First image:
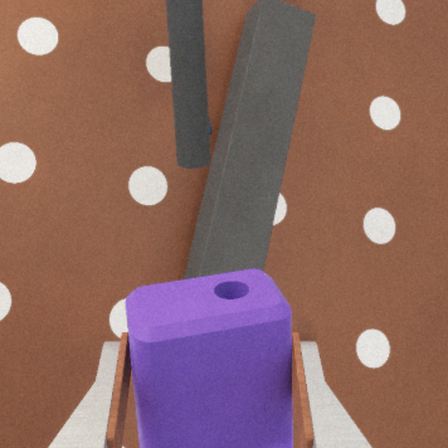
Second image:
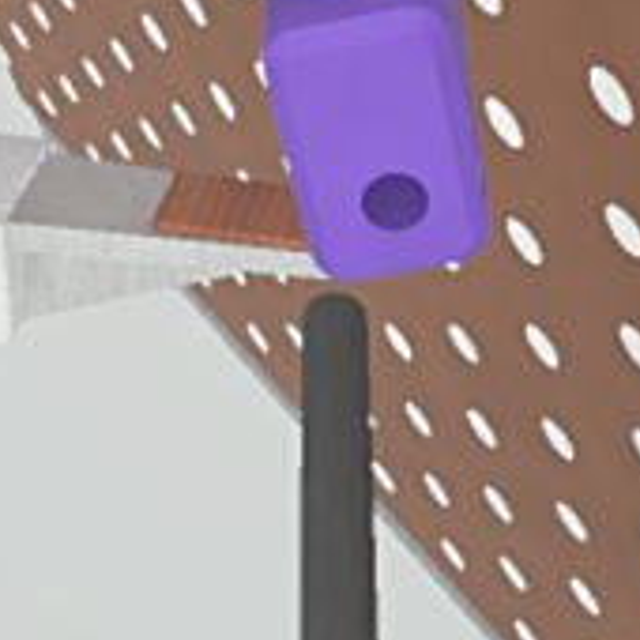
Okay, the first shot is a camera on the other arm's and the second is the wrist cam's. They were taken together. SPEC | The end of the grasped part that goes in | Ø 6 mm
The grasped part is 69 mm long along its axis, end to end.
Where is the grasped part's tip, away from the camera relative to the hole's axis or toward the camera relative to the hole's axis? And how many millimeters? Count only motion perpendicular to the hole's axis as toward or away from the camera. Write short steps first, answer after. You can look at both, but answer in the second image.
The second image: tip at [334, 319], hole at [395, 202]
The first image: tip at [194, 162], hole at [231, 289]
Let g be the gap along the axis, d the offset away from the second image's camera, and s the offset to the right in the second image
s ≈ -6.2 mm
In the second image it looks 10.2 mm out along the axis: 0.52 g + 0.85 d + 0.02 s = 10.2
In the first image it looks 22.2 mm out along the axis: 0.87 g + 0.03 d + 0.5 s = 22.2
Solving: g = 29.3 mm, d = -5.8 mm
Answer: toward, 5.8 mm
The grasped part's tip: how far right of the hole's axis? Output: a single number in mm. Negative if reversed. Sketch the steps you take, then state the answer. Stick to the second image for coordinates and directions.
Tip at [334, 319], hole at [395, 202]
Gap along the axis ≈ 29.5 mm
Pushed straight in, it lands at [332, 155]
Its miss has a component of 60.8 px left
Scale that way ≈ 9.72 px/mm
Offset = 60.8 / 9.72 = 6.3 mm
Answer: -6.3
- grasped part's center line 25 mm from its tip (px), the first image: [185, 19]
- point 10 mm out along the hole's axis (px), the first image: [229, 244]
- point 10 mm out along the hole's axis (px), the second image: [398, 254]
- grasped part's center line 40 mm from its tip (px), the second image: [338, 623]
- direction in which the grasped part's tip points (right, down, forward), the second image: [-0.01, -0.53, 0.85]
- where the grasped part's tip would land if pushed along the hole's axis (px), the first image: [203, 308]
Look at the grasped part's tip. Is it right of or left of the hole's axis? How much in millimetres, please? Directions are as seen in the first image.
left, 5.7 mm
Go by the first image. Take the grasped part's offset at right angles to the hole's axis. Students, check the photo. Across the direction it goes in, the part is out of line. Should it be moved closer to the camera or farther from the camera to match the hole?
Farther
